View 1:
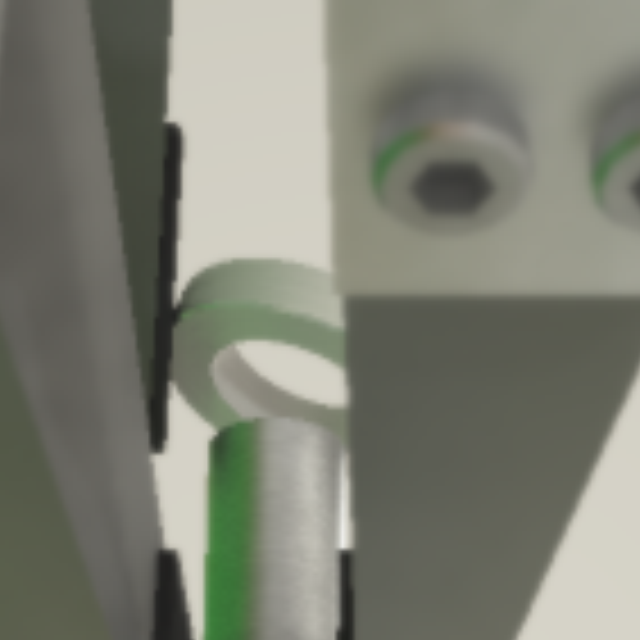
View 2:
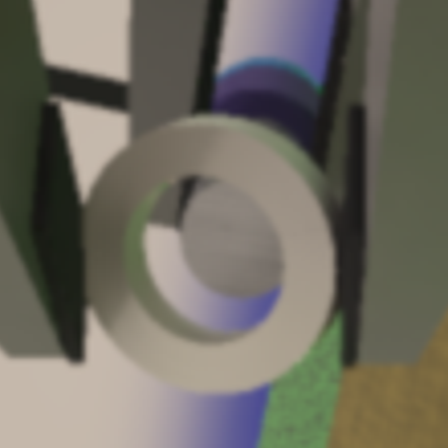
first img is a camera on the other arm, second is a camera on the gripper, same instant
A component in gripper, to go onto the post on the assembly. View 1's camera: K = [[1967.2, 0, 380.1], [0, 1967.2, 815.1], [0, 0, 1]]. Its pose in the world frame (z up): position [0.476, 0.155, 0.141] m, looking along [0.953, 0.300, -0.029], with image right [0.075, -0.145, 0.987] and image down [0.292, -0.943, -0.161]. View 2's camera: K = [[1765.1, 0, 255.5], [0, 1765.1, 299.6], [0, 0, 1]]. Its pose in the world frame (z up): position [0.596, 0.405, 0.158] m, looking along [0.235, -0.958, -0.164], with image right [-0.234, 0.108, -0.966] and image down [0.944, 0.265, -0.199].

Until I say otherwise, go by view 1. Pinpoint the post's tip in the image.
(276, 450)
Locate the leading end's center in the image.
(295, 397)
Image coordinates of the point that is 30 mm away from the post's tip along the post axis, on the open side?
(281, 158)
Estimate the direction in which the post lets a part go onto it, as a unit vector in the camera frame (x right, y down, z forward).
[0.00, 0.96, -0.29]
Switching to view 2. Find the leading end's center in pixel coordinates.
(222, 249)
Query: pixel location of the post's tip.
(241, 238)
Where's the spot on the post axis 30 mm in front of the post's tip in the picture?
(226, 312)
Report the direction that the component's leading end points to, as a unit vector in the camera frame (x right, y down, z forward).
[0.35, -0.24, 0.91]
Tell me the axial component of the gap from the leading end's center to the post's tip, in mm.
5.4 mm
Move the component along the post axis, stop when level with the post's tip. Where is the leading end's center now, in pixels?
(225, 238)
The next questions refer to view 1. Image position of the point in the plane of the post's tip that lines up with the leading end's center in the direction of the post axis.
(294, 451)
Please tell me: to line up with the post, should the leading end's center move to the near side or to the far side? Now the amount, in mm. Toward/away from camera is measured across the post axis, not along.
near side, 0.2 mm
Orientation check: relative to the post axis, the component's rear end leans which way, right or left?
right
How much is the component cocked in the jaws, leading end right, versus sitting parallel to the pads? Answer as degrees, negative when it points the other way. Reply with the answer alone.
-18
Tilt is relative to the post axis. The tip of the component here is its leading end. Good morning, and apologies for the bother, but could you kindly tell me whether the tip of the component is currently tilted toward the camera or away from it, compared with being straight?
Toward
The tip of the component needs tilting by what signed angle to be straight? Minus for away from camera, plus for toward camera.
-3°
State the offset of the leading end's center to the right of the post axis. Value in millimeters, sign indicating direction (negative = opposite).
+1.6
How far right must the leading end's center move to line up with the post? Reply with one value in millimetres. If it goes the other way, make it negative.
-1.6
